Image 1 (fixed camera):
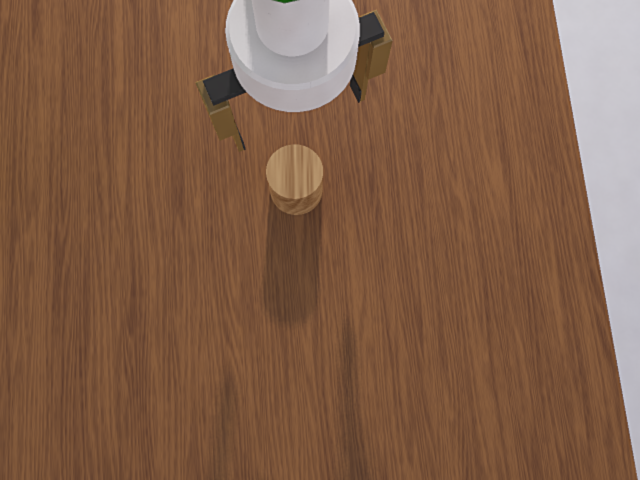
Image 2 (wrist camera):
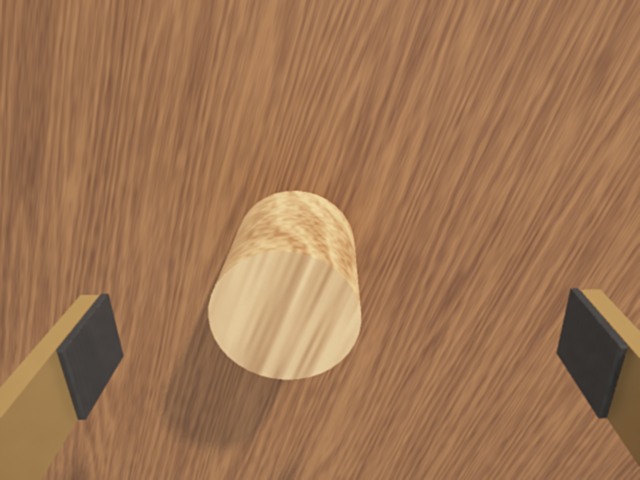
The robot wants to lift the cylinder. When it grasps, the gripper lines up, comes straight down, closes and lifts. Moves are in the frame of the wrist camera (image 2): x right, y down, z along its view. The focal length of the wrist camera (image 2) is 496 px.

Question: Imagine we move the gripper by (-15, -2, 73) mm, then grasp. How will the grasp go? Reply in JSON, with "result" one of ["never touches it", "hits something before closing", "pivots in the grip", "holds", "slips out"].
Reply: {"result": "holds"}

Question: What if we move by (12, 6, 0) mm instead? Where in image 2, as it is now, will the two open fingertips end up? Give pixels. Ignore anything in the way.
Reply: (173, 351) and (619, 347)

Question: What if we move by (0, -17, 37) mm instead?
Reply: (167, 248) and (500, 243)

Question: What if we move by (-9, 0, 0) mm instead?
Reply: (78, 325) and (522, 321)

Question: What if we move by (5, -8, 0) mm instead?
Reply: (138, 291) and (583, 286)

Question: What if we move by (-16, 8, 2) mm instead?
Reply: (52, 360) and (487, 357)

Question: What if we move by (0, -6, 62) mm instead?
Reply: (189, 277) and (473, 273)
